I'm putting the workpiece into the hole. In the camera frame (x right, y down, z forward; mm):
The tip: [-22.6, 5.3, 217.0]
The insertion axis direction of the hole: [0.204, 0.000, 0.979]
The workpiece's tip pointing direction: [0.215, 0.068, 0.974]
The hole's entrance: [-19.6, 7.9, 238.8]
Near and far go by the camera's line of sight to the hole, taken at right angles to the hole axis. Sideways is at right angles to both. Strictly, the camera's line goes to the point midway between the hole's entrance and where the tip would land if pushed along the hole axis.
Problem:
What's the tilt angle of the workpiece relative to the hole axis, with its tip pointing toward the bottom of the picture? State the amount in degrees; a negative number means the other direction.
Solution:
4
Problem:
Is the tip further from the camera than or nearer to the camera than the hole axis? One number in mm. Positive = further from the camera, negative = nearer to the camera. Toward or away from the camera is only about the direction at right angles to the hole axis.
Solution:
-1.8
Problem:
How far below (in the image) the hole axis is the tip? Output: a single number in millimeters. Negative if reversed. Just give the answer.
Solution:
-2.4
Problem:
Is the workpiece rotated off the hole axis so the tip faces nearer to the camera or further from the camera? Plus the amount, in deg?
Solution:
0°
